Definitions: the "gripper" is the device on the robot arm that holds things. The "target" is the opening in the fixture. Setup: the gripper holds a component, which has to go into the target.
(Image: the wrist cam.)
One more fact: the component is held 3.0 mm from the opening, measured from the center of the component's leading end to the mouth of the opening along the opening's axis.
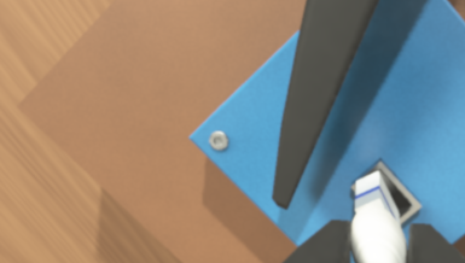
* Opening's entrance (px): [386, 196]
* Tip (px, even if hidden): [377, 196]
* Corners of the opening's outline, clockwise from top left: [360, 187], [380, 170], [412, 205], [393, 222]
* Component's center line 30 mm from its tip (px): [379, 242]
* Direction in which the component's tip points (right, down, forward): [0.04, -0.36, 0.93]
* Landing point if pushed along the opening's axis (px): [377, 192]
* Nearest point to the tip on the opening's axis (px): [386, 200]
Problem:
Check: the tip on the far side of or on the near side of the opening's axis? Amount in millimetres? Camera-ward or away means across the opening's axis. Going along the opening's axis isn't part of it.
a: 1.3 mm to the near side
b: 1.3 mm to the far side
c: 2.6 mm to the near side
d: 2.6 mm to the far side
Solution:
a
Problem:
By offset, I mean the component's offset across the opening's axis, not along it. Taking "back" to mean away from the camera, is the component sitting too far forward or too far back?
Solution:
too far forward
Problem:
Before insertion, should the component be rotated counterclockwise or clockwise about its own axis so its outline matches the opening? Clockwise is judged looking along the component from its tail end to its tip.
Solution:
Counterclockwise
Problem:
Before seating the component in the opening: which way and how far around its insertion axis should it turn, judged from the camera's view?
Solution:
counterclockwise 17°
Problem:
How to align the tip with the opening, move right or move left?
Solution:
Right
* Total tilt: 0 degrees
